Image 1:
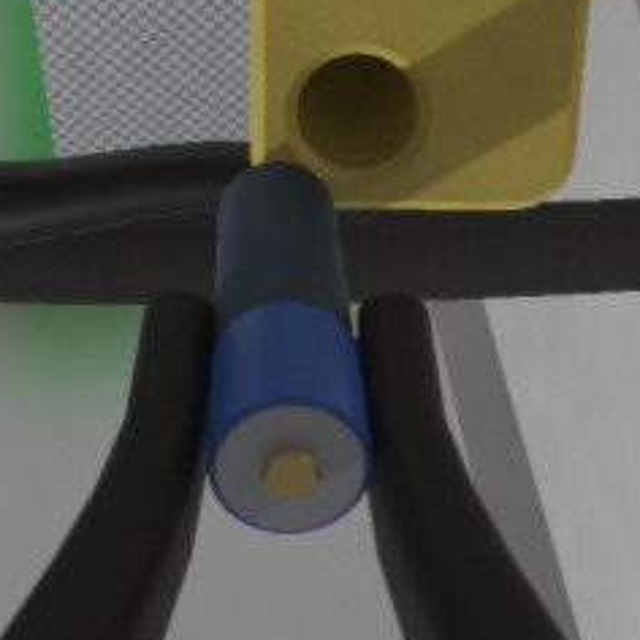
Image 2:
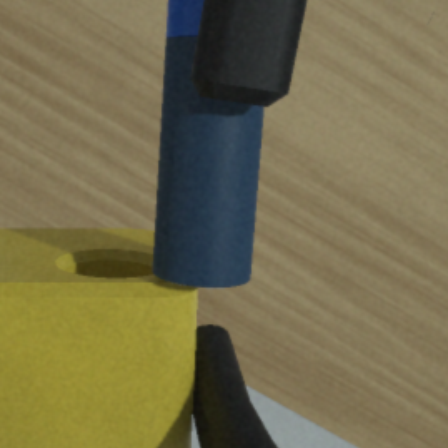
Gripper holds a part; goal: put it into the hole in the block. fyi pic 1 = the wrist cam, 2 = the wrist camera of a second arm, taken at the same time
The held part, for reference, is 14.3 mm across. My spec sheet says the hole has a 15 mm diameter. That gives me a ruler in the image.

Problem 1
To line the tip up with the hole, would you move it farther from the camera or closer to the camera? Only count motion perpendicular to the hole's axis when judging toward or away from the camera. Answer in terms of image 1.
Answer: Closer
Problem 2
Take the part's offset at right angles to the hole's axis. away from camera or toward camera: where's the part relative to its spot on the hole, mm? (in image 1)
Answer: away from camera, 11.9 mm
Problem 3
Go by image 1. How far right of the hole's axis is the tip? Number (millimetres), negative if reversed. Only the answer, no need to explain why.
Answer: -10.5
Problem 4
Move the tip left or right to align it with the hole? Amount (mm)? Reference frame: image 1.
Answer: Right, 10.5 mm
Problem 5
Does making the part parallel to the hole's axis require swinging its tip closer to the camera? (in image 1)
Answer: No
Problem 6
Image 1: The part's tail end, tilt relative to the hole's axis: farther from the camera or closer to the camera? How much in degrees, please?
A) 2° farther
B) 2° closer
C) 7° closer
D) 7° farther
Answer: A
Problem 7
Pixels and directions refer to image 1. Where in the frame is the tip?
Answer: (276, 212)
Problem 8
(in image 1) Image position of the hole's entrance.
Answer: (358, 116)
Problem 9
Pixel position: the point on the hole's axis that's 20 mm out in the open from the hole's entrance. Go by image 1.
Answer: (367, 180)
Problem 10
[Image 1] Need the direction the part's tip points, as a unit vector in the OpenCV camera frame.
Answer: [-0.05, -0.36, 0.93]
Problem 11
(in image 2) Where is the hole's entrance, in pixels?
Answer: (111, 262)
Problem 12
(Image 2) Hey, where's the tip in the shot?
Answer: (200, 276)
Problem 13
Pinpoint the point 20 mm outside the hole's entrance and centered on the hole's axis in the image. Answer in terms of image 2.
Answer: (113, 136)
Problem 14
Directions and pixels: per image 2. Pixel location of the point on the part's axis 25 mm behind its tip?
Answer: (212, 104)
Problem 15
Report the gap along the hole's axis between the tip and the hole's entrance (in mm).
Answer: 0.5 mm
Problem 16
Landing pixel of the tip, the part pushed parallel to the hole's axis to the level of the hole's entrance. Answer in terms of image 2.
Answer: (200, 279)
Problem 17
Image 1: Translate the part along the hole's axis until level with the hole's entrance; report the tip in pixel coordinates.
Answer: (277, 211)
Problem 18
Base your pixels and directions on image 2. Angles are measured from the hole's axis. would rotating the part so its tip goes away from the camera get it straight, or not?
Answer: yes
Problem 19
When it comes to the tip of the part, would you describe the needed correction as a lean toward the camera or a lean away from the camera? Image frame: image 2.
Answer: Away
